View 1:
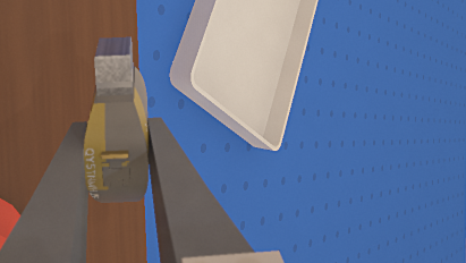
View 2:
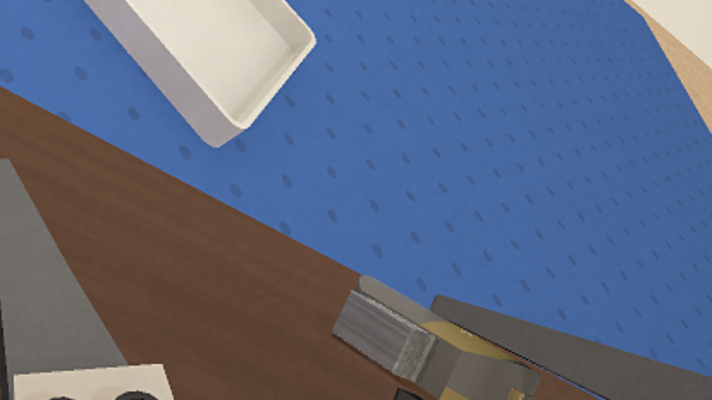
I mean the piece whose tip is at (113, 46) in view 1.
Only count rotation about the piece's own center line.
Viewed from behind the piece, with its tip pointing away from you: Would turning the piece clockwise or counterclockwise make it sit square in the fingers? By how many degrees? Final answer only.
Clockwise, 4 degrees

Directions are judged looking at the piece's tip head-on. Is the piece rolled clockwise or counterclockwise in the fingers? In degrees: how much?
Clockwise, 4 degrees
